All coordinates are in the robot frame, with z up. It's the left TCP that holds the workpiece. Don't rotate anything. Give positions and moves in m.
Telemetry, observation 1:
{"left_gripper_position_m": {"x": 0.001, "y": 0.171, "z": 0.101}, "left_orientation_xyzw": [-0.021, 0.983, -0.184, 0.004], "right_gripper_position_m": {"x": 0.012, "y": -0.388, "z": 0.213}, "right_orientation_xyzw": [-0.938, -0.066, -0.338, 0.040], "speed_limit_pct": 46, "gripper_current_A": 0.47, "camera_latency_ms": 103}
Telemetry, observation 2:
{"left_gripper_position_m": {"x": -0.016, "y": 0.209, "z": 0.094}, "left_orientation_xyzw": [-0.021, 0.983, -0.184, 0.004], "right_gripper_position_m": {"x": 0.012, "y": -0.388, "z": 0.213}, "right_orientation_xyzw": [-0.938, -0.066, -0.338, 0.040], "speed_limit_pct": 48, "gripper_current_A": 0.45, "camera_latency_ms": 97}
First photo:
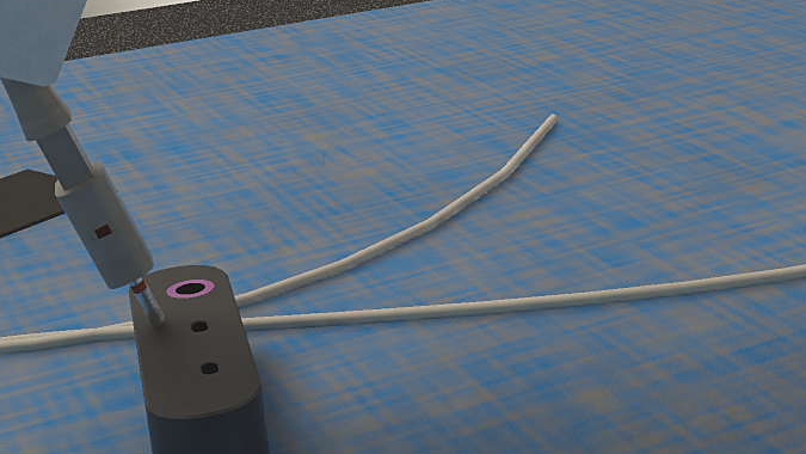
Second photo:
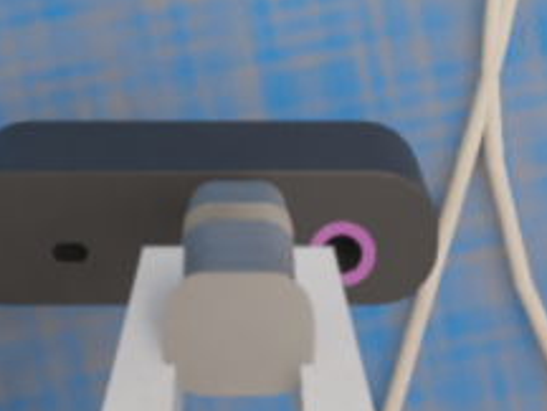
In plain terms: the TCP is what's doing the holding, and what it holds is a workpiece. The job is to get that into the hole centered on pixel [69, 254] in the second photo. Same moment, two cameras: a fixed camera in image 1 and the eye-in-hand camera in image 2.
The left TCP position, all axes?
{"x": -0.016, "y": 0.209, "z": 0.094}

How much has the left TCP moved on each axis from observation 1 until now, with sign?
{"x": -0.017, "y": 0.038, "z": -0.007}
